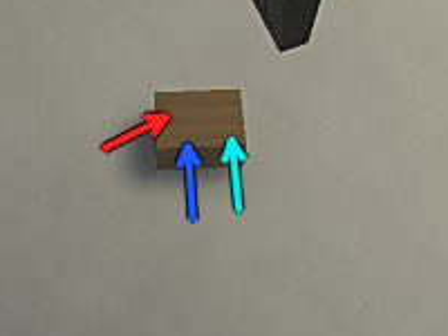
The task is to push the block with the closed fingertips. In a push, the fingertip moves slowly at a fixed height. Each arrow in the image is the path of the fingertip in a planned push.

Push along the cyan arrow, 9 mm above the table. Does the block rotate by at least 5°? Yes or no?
Yes
